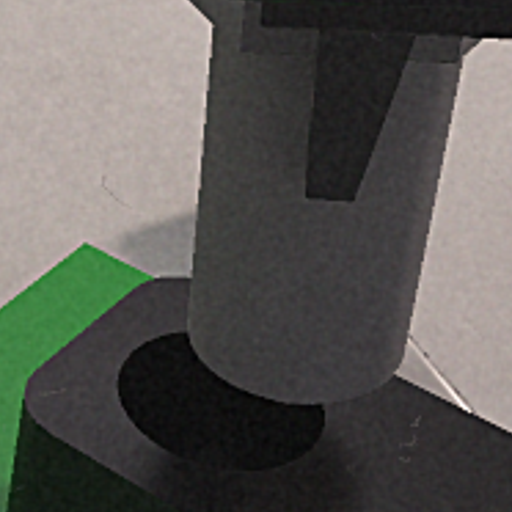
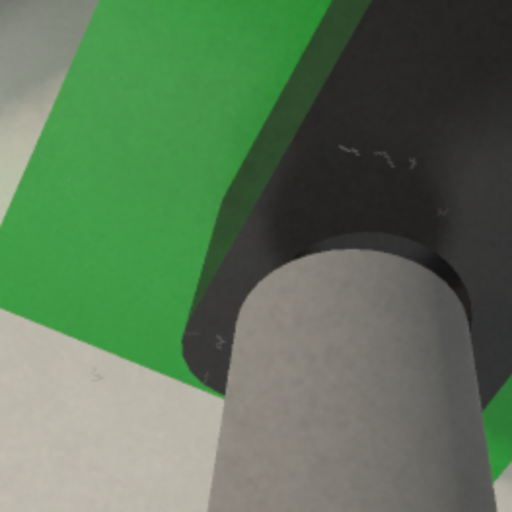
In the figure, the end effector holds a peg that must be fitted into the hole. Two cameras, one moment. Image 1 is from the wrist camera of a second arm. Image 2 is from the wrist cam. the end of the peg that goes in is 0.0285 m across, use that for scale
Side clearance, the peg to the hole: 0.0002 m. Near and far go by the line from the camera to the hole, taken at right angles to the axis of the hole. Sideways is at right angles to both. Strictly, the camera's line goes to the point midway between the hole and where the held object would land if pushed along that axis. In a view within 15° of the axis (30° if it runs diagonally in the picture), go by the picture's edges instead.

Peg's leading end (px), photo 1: [292, 343]
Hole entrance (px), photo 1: [219, 397]
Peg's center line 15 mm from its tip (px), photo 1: [304, 258]
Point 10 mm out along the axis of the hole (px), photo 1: [233, 345]
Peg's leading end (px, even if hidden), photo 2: [352, 325]
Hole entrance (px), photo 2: [368, 319]
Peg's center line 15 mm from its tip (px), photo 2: [352, 431]
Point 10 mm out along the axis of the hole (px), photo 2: [368, 371]
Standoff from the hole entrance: 11 mm
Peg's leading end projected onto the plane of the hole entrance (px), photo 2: [353, 272]
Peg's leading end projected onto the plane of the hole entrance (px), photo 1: [276, 398]
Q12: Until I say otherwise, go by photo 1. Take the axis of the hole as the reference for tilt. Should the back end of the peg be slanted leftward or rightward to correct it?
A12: It should be slanted rightward.
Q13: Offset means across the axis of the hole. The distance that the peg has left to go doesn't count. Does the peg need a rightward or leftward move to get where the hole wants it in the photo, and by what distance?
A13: Leftward, 7 mm
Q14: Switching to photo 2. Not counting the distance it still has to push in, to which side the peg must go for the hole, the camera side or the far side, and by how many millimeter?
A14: To the far side, 8 mm.
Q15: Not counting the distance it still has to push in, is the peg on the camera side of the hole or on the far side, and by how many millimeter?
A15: On the camera side, 8 mm.
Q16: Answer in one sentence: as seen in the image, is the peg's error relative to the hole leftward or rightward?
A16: Its error is leftward.
